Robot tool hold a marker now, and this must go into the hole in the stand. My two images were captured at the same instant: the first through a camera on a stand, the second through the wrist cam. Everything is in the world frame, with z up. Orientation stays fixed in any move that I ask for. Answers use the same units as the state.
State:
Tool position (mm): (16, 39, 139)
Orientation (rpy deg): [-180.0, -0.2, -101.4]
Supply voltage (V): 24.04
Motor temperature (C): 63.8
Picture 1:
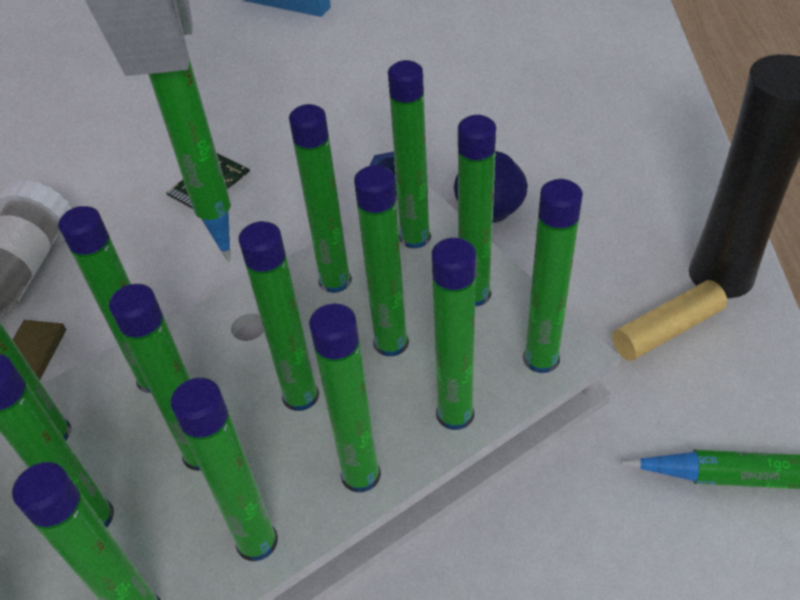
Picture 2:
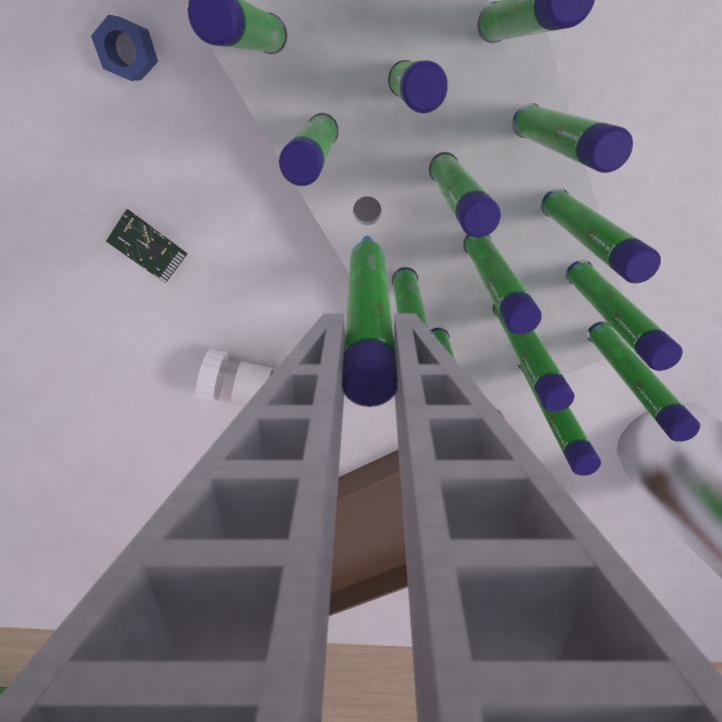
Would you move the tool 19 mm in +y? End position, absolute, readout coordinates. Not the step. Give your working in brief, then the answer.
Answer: Now at (16, 39, 139)
Move by (0, 19, 0)
x: 16 + 0 = 16
y: 39 + 19 = 58
z: 139 + 0 = 139
Answer: (16, 58, 139)
